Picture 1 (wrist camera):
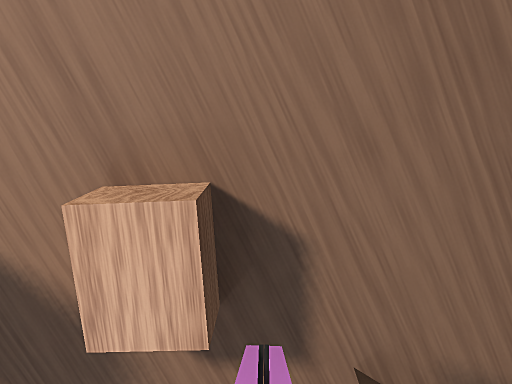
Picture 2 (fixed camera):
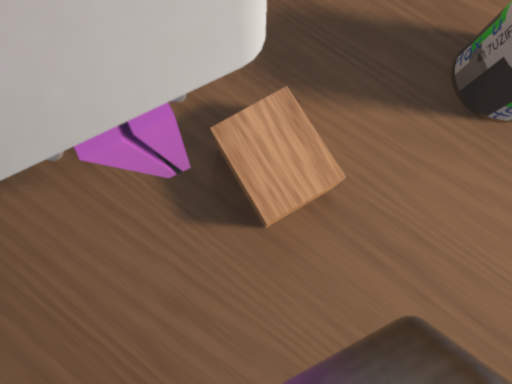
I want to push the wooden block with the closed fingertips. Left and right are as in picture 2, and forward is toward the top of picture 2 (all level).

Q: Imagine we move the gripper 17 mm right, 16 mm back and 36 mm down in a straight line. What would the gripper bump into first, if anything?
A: Nothing
